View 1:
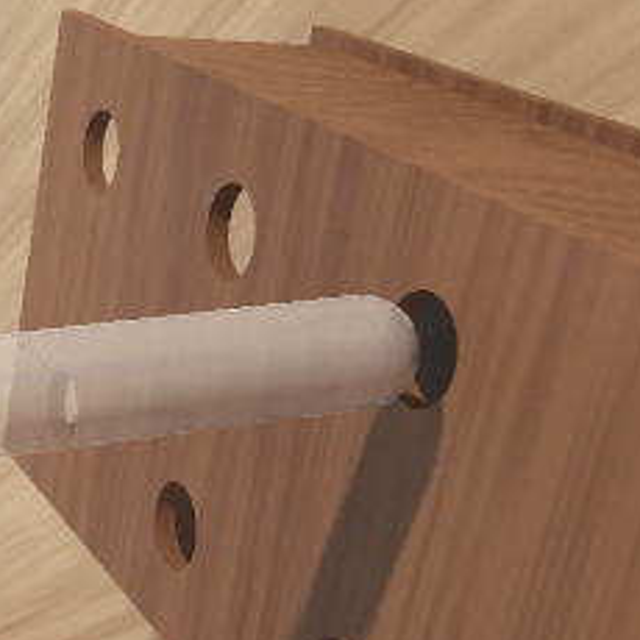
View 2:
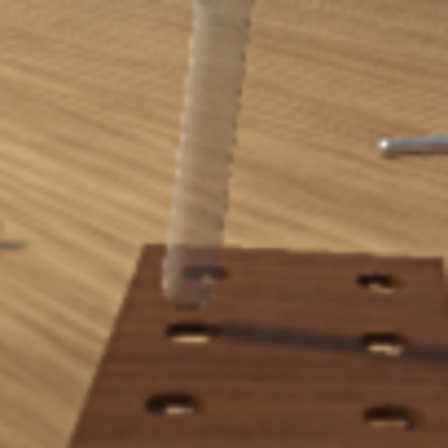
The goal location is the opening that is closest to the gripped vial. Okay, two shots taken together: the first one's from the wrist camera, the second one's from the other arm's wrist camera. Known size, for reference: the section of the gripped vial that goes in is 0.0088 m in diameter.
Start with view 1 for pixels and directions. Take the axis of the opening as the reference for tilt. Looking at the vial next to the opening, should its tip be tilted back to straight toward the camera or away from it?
Its tip should be tilted back away from the camera.
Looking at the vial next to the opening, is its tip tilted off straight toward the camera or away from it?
Its tip is tilted off toward the camera.
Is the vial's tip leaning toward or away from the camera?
It's leaning toward the camera.
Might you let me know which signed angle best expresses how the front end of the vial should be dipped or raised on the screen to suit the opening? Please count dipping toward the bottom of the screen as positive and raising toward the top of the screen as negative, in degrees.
+5°
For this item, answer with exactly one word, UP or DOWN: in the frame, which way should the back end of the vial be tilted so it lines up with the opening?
UP
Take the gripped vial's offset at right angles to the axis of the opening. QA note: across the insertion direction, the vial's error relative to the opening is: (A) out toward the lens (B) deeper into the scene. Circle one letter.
A
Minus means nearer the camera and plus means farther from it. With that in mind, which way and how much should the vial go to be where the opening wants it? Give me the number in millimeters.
+3.0 mm
